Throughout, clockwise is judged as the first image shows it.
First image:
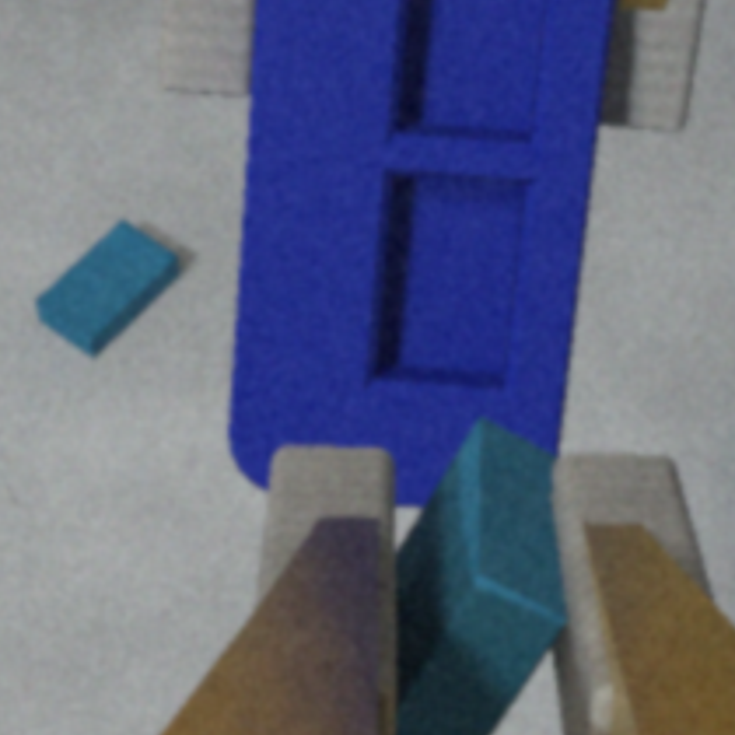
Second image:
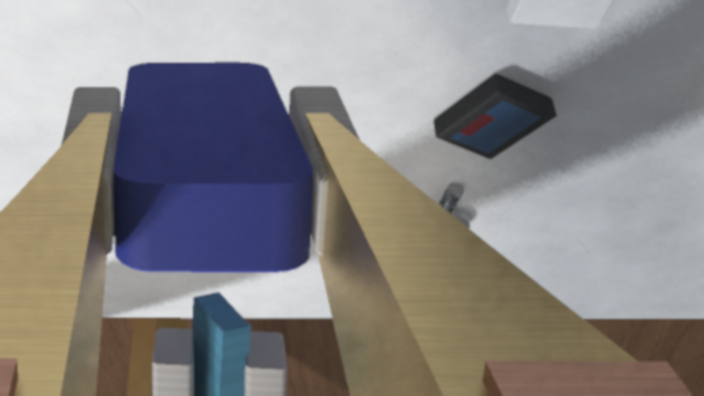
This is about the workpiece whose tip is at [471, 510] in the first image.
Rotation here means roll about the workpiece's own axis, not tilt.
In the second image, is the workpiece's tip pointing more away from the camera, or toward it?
toward

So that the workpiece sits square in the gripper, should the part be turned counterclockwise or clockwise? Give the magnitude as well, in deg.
counterclockwise, 28 degrees

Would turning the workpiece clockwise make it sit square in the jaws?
no
